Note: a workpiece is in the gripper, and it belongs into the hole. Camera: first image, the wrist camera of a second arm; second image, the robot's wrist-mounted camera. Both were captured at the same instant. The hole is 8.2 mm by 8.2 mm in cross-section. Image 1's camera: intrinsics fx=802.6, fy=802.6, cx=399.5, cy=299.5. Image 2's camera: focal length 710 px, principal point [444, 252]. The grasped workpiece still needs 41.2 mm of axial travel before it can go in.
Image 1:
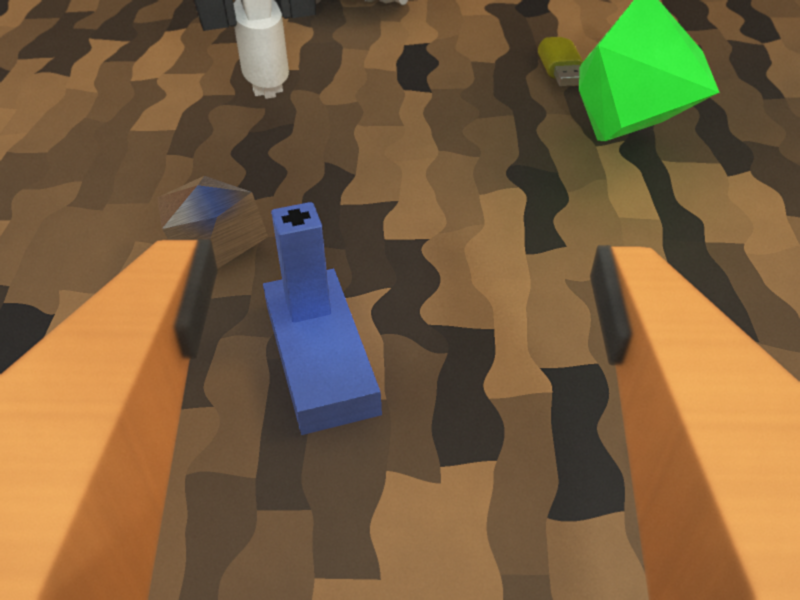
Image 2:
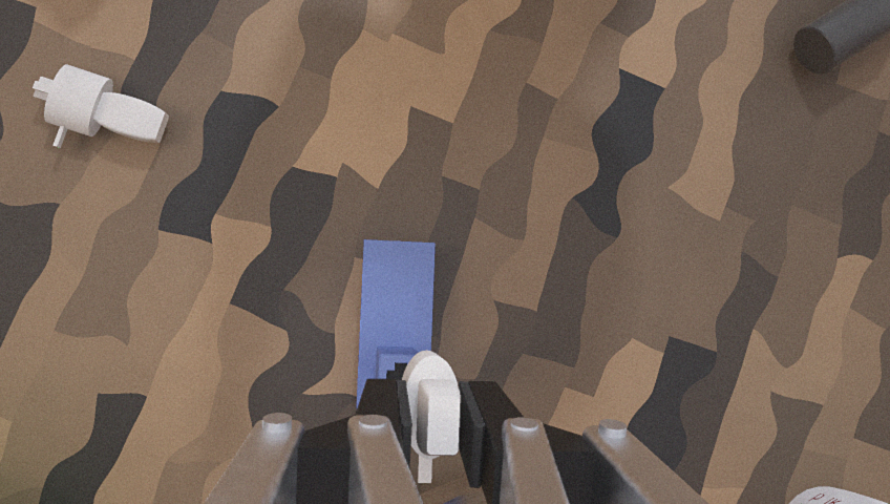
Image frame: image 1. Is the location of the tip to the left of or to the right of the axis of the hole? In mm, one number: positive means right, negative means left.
-2.7
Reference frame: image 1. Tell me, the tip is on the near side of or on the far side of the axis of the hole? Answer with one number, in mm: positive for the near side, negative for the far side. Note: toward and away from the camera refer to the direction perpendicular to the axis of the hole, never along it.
1.2
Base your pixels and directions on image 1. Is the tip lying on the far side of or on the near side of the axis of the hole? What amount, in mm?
Near side, 1.2 mm
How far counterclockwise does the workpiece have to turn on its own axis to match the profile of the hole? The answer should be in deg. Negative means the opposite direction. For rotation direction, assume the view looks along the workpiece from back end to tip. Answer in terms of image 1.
0
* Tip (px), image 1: [268, 91]
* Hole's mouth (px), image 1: [296, 217]
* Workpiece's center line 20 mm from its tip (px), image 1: [257, 15]
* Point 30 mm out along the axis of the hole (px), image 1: [283, 126]
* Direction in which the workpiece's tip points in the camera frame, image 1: [0.02, 0.73, 0.68]
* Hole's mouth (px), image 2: [400, 376]
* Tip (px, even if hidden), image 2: [422, 393]
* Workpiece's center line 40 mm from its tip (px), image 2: [442, 423]
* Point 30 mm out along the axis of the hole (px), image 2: [407, 390]
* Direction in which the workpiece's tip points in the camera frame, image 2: [-0.12, 0.06, 0.99]
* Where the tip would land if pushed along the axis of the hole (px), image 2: [410, 374]
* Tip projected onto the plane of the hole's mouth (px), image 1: [287, 220]
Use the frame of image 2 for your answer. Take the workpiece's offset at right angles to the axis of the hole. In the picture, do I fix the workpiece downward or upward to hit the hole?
Fix it downward in the picture.
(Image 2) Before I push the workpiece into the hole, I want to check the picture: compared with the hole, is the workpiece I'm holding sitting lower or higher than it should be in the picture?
higher
